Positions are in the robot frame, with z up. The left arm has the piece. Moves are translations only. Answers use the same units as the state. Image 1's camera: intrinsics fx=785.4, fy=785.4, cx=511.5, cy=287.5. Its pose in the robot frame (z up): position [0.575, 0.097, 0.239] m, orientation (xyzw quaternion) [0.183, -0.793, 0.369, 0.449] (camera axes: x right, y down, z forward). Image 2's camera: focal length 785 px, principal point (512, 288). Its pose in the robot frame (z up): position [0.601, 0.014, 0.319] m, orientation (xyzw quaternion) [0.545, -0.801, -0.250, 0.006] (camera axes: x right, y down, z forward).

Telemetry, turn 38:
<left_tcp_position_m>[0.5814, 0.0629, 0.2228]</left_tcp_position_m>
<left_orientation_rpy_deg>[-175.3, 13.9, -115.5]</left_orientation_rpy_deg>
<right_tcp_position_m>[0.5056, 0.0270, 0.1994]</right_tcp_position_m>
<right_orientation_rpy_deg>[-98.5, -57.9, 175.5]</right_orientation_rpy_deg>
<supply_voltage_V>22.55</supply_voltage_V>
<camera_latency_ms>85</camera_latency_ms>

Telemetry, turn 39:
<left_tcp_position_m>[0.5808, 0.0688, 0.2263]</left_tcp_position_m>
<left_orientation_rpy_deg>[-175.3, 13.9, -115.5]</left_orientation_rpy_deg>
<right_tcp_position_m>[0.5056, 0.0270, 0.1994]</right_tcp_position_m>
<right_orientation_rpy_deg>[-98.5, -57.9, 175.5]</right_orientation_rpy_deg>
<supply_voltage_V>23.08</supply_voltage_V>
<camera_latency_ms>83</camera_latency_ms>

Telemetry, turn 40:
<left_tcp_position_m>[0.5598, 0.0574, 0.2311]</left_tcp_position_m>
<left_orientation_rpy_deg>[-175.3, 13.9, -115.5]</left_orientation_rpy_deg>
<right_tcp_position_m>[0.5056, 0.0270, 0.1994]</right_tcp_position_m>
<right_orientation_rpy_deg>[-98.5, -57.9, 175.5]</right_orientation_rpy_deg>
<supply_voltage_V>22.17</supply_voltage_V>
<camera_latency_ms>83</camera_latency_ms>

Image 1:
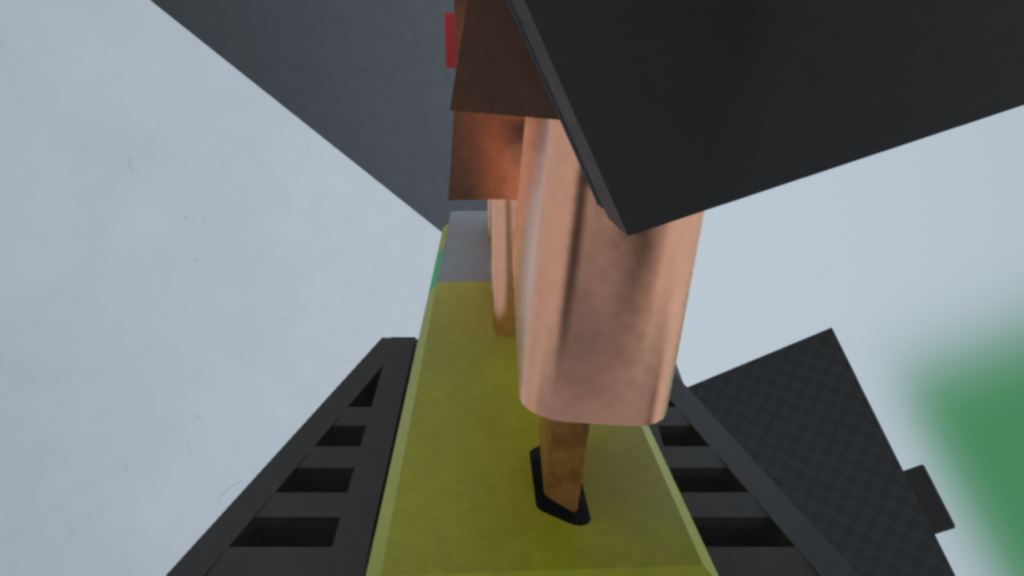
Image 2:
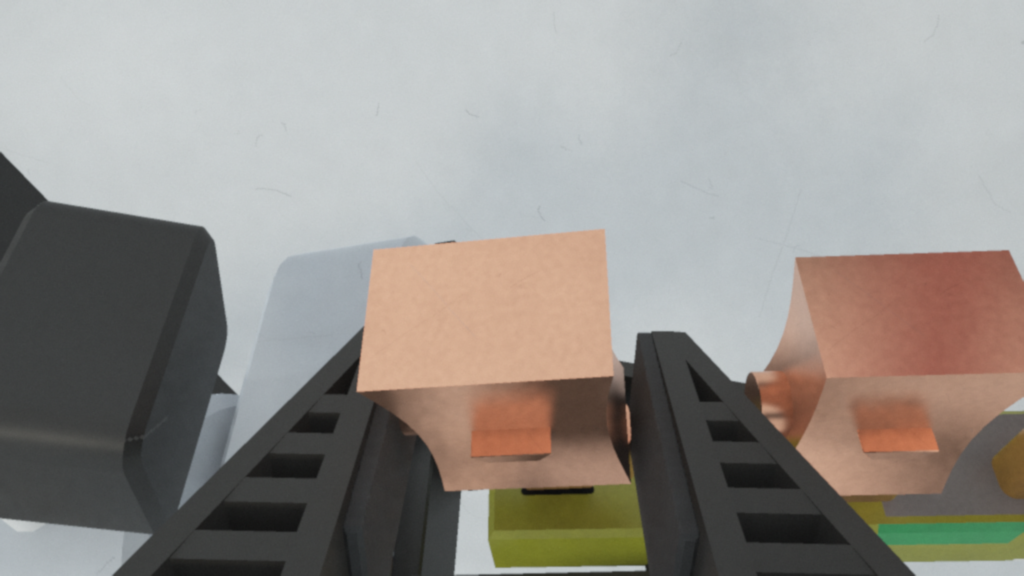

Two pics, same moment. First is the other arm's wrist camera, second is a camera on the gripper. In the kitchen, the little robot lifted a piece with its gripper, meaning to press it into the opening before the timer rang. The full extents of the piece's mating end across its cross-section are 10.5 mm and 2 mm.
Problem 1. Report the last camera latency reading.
83 ms
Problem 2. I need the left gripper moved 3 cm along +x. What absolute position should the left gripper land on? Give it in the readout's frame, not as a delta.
[0.5898, 0.0574, 0.2311]
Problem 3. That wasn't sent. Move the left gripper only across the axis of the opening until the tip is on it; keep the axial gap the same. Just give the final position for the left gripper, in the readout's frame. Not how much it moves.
[0.5599, 0.0577, 0.2312]
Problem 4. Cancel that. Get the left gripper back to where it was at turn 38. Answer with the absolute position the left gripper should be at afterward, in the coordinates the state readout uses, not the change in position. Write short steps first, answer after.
Now at [0.5598, 0.0574, 0.2311]
Move by [0.0216, 0.0055, -0.0083]
x: 0.5598 + 0.0216 = 0.5814
y: 0.0574 + 0.0055 = 0.0629
z: 0.2311 - 0.0083 = 0.2228
Final answer: [0.5814, 0.0629, 0.2228]
